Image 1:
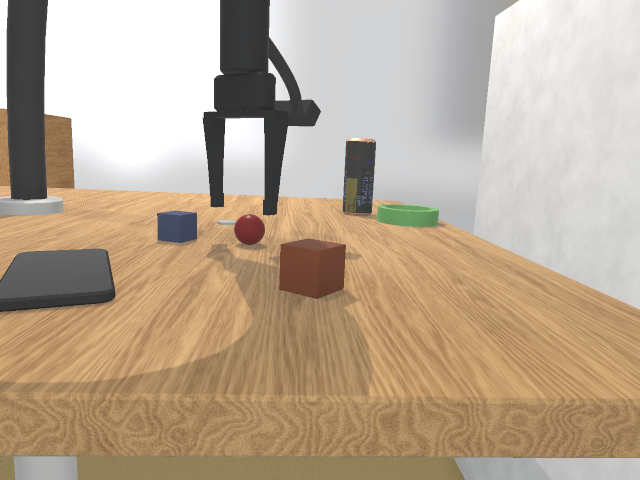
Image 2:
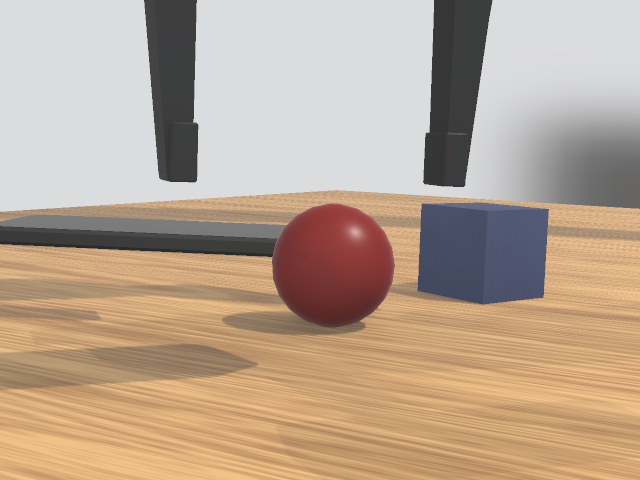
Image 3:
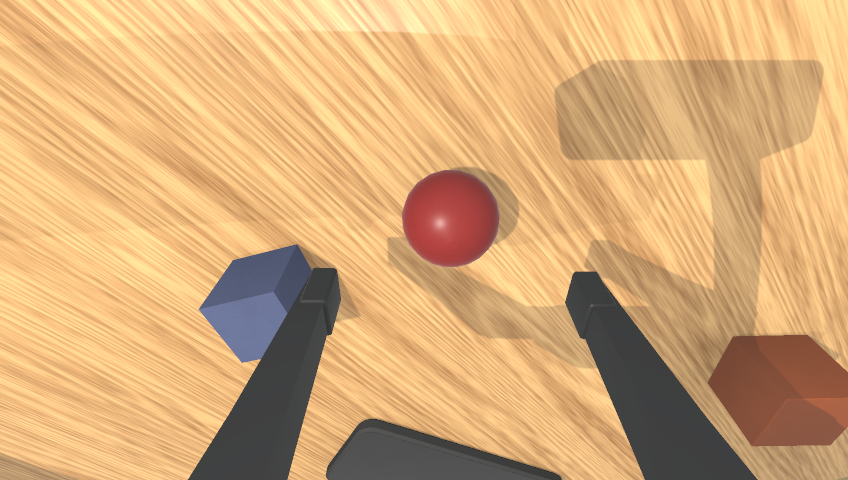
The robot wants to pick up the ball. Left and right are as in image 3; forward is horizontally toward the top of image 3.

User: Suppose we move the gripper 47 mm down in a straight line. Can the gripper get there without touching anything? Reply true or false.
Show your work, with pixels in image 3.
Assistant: Path of the gripper's tip: (453, 286) to (447, 215)
Height above the table: 40 mm to -7 mm
After 40 mm, a finger hits the table at (338, 208).
Answer: false
